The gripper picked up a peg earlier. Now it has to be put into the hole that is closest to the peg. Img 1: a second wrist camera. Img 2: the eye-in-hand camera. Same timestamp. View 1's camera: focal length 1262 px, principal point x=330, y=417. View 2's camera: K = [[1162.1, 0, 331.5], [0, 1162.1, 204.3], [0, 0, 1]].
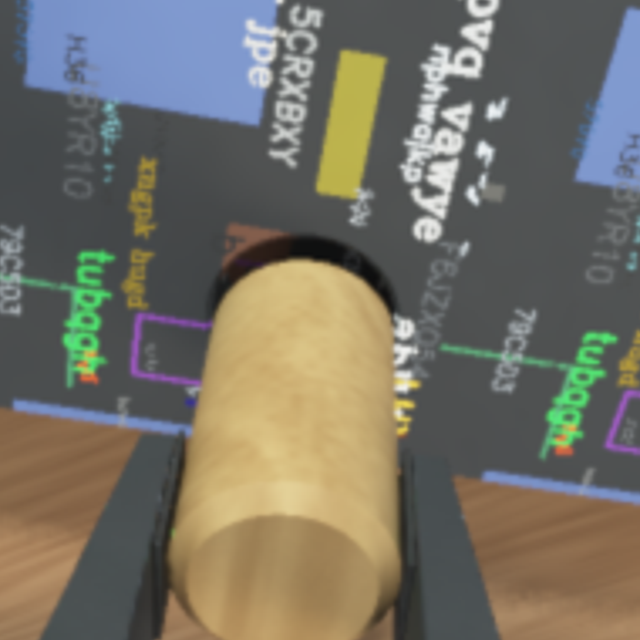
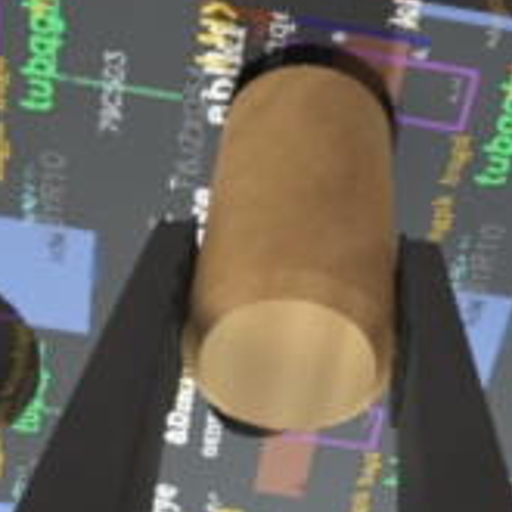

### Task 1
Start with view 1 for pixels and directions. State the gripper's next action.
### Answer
It's lined up and straight, so push it straight in.

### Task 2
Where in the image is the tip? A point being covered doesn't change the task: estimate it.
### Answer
x=303, y=333

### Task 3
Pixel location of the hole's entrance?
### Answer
x=302, y=322

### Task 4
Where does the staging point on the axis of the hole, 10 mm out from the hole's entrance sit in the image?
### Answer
x=299, y=368

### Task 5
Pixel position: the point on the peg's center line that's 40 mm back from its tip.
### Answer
x=284, y=562

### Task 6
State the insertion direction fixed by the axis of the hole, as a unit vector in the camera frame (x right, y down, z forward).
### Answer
[0.02, -0.57, 0.82]

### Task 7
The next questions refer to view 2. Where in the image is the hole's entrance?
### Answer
x=310, y=121

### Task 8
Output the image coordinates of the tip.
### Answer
x=307, y=131

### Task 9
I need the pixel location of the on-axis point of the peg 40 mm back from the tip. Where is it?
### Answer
x=289, y=343

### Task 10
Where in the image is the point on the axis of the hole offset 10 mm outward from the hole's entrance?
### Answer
x=306, y=164

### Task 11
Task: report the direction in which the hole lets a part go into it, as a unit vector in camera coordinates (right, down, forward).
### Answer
[0.04, -0.57, 0.82]

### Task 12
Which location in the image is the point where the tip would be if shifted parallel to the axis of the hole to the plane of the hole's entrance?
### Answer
x=308, y=121

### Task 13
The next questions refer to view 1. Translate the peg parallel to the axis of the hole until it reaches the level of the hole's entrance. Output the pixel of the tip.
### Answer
x=304, y=322
